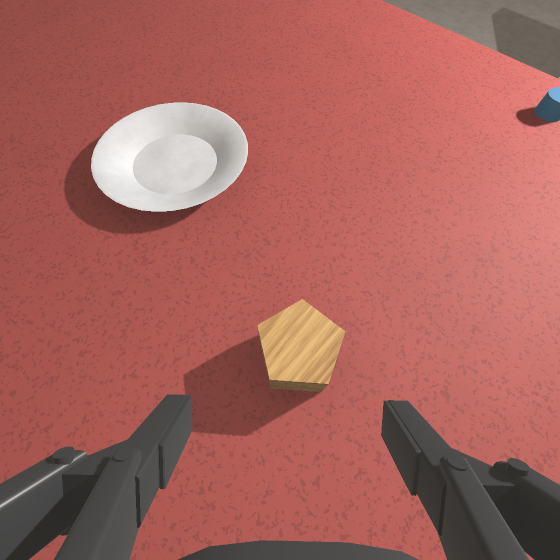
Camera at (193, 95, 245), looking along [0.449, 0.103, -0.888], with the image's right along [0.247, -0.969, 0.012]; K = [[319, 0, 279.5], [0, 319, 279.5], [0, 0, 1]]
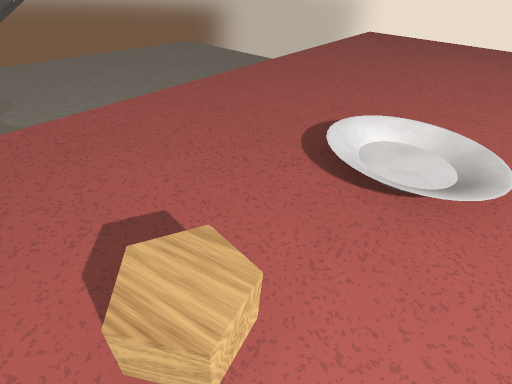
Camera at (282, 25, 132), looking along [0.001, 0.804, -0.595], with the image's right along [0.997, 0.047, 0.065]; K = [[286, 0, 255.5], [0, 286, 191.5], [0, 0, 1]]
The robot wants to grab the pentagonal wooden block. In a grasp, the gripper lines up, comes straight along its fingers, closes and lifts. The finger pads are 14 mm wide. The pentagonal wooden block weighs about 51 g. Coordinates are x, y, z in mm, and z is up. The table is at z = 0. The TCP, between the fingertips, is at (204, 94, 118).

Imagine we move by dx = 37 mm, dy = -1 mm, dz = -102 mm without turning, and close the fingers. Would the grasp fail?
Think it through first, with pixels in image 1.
Open fingertips: (247, 371) and (346, 373)
Their height above the table: 16 mm
Way in: clear.
The fingers overlap it by 22 mm from their tips.
Width at the pads: 46 mm
Once gripped, the pads press on it about 20° from head-on.
Weight: about 51 g
Center of mass: (298, 349)
The pads can hold that.
Answer: No.

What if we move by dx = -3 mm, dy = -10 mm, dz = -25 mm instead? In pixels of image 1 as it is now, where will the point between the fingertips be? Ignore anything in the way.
(306, 434)

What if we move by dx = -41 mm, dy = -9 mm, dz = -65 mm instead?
(280, 519)

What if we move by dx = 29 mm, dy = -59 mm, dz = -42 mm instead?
(411, 393)

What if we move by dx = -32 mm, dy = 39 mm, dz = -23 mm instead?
(170, 477)

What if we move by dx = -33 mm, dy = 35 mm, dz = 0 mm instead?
(160, 492)

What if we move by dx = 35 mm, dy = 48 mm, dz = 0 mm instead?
(197, 300)

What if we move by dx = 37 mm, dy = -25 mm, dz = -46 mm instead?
(345, 362)

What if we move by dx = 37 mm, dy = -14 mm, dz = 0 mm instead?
(340, 331)
